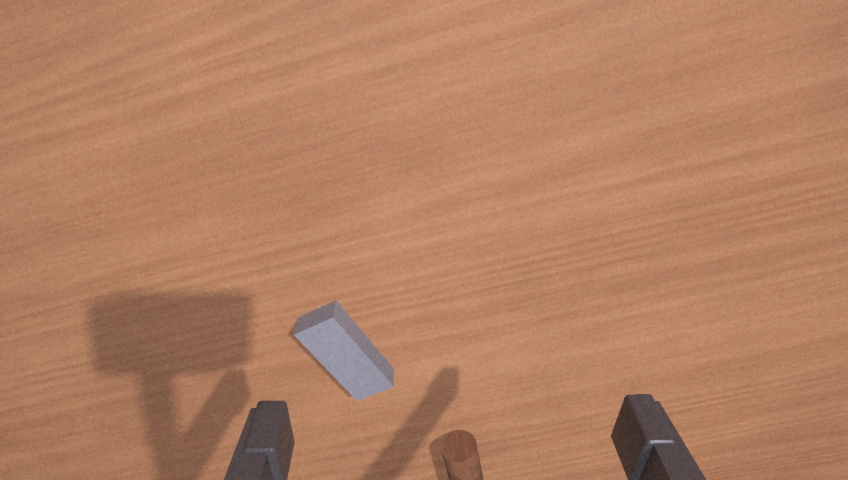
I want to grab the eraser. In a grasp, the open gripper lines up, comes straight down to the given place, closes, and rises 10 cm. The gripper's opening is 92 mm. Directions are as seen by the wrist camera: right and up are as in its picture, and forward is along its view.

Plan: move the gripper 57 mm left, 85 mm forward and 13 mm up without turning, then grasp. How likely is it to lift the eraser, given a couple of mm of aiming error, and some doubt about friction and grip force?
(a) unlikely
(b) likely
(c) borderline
b

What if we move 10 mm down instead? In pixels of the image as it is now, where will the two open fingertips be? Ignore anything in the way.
(291, 457) and (616, 450)

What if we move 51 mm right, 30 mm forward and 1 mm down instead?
(465, 391) and (730, 387)

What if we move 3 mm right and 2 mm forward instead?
(304, 418) and (624, 413)
